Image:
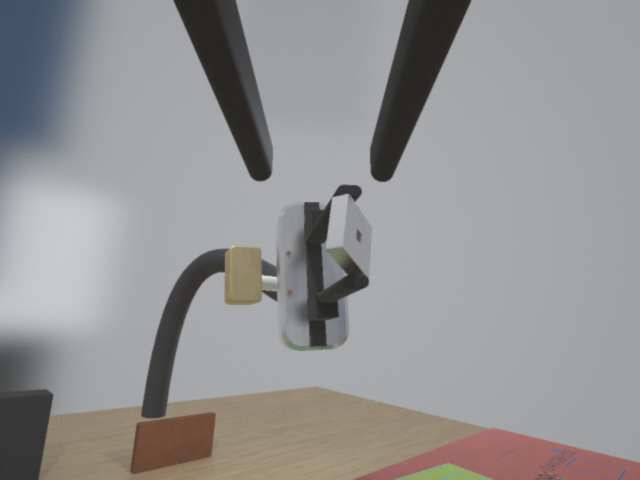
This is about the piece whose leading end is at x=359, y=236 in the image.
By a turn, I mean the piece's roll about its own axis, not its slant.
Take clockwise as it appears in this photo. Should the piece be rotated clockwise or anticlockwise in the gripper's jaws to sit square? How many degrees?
20 degrees anticlockwise
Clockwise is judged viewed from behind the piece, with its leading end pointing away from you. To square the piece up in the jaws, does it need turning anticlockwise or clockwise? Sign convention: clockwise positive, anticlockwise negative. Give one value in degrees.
20
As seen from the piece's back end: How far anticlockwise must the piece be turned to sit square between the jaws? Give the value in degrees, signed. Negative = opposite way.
-20
